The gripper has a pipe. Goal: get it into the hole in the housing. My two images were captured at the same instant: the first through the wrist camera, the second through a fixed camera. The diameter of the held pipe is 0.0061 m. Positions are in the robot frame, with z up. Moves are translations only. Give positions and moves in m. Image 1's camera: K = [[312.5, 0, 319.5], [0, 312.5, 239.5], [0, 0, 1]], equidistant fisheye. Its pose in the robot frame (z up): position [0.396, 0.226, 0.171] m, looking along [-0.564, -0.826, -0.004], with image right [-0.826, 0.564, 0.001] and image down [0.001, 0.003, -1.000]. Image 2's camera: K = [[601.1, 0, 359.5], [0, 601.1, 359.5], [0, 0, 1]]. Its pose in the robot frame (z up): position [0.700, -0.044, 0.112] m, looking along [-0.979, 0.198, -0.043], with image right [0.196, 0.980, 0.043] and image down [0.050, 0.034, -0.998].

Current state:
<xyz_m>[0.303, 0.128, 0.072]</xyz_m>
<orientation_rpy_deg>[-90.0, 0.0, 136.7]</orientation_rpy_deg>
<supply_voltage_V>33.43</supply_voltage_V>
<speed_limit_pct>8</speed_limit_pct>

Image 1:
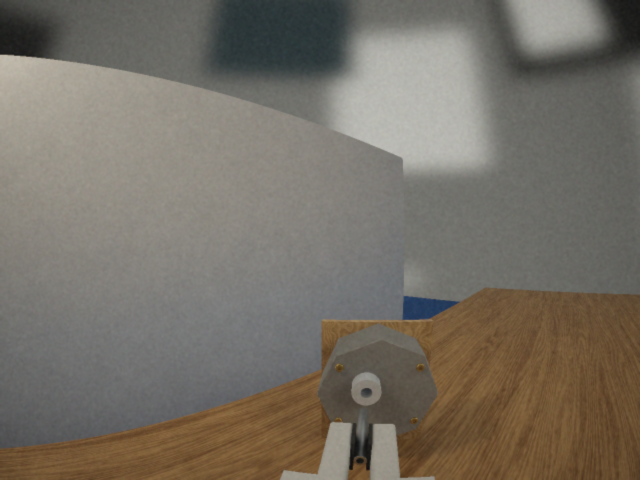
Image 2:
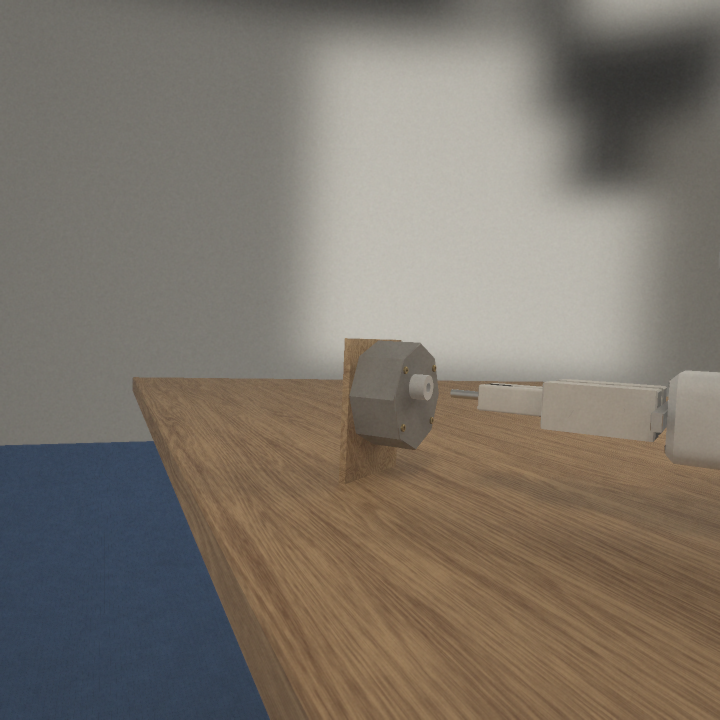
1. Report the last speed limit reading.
8%
